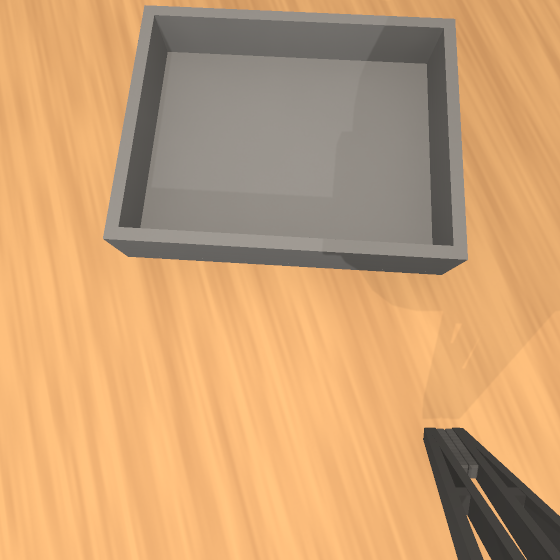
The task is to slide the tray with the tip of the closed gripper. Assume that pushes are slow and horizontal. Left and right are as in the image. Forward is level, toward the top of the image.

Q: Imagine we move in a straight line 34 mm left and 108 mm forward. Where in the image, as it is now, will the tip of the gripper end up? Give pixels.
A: (319, 112)

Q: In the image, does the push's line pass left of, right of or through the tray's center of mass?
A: Right of it

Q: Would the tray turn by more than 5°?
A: Yes

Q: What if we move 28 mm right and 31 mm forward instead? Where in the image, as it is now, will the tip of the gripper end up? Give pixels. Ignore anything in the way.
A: (524, 329)

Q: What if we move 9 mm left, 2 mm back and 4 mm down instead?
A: (407, 437)

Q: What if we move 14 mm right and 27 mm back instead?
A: (502, 537)
